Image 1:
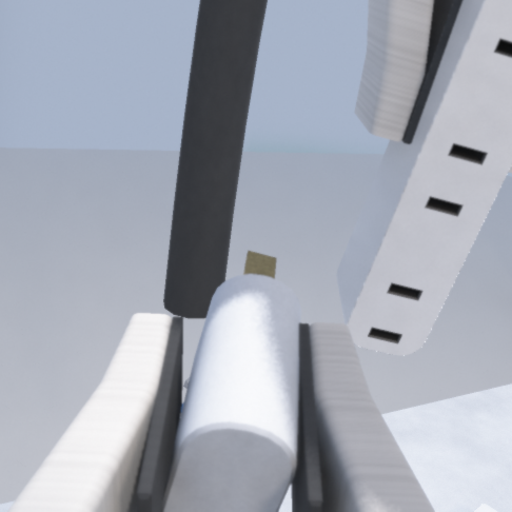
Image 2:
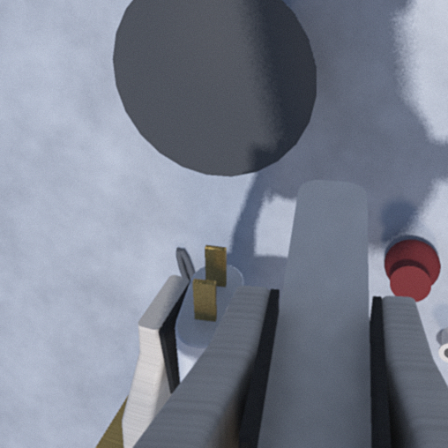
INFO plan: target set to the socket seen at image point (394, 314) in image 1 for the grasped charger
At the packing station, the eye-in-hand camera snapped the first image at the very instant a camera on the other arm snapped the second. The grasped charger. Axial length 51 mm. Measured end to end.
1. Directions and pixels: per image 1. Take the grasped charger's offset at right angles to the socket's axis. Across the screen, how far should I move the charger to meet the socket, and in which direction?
29.9 mm to the right
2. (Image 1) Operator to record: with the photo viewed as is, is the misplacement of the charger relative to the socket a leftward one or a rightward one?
Leftward
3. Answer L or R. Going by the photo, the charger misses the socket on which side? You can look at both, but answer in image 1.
L
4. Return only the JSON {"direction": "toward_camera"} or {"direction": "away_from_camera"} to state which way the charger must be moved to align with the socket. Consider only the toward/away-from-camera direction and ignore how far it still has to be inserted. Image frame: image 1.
{"direction": "away_from_camera"}
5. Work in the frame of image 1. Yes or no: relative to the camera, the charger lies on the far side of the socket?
No
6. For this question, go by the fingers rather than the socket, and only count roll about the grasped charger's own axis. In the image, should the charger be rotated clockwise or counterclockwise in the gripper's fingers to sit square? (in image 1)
counterclockwise
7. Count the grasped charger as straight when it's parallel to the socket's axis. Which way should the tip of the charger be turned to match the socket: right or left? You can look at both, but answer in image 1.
Left
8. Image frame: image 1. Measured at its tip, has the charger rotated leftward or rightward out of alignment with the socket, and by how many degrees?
Rightward, 5°
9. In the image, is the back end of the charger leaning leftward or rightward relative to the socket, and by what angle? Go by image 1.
Leftward, 5°
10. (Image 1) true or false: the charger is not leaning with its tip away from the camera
true
